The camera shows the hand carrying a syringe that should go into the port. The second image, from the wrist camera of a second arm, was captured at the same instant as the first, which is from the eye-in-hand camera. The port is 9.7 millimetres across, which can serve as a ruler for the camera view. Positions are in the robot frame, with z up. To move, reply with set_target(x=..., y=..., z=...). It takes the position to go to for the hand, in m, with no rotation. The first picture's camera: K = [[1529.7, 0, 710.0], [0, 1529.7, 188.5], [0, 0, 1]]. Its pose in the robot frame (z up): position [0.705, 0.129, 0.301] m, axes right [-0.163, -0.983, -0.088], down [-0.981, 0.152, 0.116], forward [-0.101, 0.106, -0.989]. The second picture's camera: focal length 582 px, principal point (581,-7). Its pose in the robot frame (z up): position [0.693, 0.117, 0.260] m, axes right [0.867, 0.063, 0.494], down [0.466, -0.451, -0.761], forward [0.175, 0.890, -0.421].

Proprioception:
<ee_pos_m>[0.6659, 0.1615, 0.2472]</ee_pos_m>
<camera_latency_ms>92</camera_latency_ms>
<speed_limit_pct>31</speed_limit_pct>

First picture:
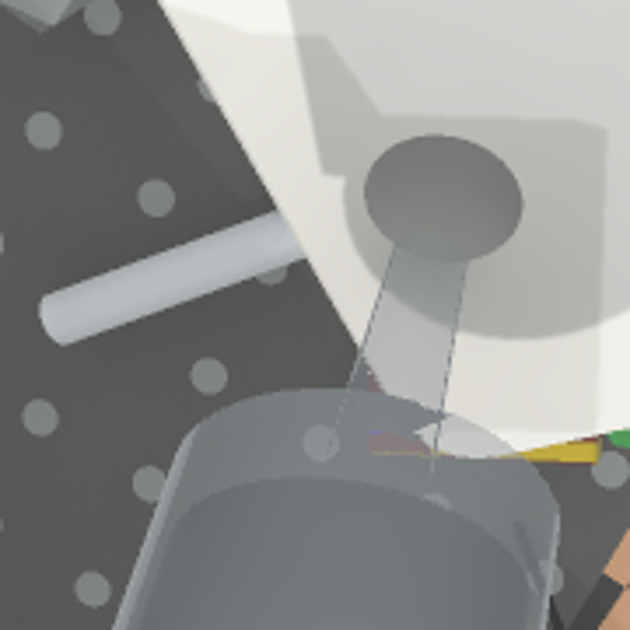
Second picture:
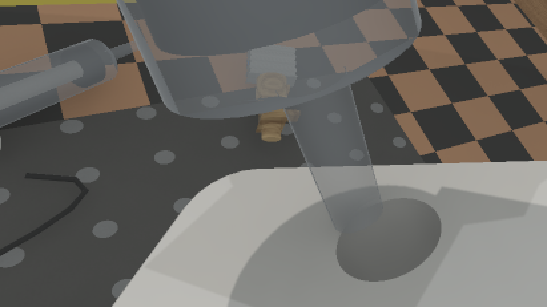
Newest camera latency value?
92 ms
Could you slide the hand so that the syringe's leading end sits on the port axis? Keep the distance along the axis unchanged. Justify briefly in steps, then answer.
Now at [0.6659, 0.1615, 0.2472]
Move by [0.0033, -0.0019, 0.0019]
x: 0.6659 + 0.0033 = 0.6692
y: 0.1615 - 0.0019 = 0.1596
z: 0.2472 + 0.0019 = 0.2491
Answer: set_target(x=0.6692, y=0.1596, z=0.2491)
